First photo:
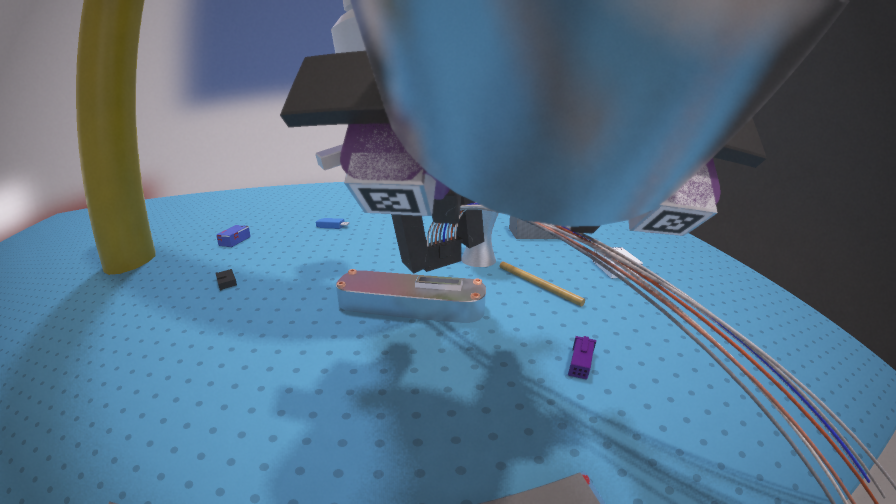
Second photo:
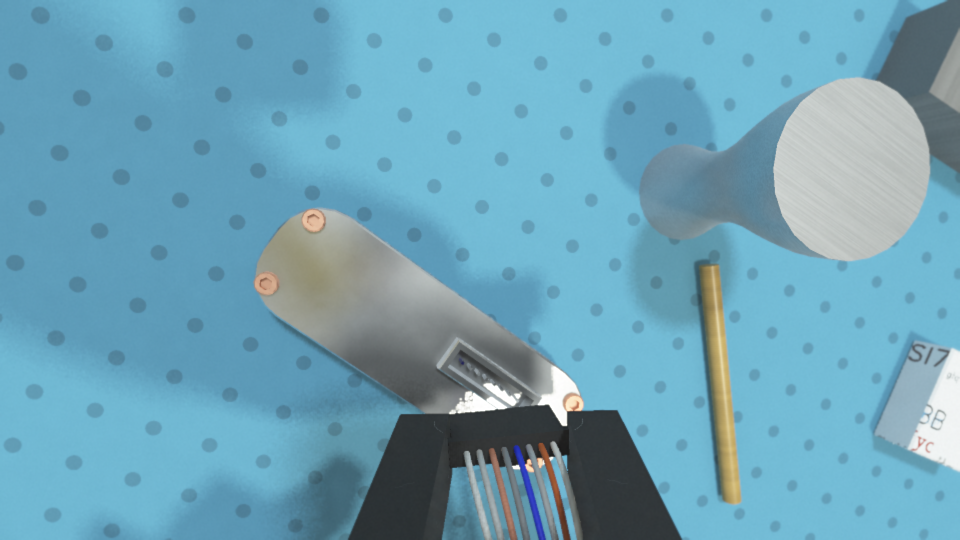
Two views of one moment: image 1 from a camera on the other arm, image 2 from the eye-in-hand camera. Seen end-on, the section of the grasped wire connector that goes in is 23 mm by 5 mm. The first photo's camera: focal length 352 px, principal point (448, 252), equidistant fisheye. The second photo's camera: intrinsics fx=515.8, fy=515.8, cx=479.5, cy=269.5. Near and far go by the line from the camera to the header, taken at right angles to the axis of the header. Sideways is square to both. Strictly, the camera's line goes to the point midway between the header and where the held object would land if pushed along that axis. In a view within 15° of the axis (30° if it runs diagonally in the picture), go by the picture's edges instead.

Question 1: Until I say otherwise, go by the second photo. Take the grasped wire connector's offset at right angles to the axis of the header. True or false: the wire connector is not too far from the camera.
False

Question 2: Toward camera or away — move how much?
3.6 mm toward the camera.

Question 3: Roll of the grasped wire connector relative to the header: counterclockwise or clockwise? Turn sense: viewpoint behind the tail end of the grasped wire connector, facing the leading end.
counterclockwise

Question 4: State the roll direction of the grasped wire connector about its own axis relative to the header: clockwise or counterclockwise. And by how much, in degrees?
counterclockwise, 40 deg

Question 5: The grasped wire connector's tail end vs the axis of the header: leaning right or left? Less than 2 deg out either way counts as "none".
left

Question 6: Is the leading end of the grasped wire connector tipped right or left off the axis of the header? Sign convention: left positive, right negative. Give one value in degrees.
-5

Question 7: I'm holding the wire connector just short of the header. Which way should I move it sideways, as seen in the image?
Right.

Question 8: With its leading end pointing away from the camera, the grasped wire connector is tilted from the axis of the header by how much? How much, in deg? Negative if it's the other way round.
-1
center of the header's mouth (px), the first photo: (439, 280)
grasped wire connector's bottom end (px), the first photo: (442, 265)
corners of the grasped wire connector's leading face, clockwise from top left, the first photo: (421, 268), (456, 258), (461, 261), (426, 272)
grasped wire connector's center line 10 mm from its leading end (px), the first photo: (441, 249)
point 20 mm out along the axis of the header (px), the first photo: (439, 248)
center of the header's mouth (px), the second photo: (491, 384)
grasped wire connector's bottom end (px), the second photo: (499, 418)
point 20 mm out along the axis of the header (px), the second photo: (510, 412)
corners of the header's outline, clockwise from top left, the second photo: (460, 349), (534, 400), (521, 417), (447, 367)
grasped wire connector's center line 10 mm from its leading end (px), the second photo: (506, 439)
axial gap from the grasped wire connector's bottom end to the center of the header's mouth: 11.6 mm
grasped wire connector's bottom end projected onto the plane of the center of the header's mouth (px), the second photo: (489, 401)
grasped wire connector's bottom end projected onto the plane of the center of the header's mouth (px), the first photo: (441, 283)
